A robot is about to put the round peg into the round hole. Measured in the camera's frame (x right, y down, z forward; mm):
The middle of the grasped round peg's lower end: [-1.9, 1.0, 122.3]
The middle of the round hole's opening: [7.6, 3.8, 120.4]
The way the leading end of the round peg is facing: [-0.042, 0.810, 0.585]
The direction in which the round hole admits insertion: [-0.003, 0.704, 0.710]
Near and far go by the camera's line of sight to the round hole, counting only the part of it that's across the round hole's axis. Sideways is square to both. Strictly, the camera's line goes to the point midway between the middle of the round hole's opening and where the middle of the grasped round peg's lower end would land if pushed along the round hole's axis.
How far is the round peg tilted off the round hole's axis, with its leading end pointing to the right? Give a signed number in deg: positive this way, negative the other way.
-2

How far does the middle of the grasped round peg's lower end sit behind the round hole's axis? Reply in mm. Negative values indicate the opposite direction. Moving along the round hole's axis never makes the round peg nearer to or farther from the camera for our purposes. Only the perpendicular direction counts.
3

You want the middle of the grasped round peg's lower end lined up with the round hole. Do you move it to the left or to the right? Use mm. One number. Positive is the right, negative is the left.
10

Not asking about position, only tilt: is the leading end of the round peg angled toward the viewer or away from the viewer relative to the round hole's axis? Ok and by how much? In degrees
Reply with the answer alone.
10° toward
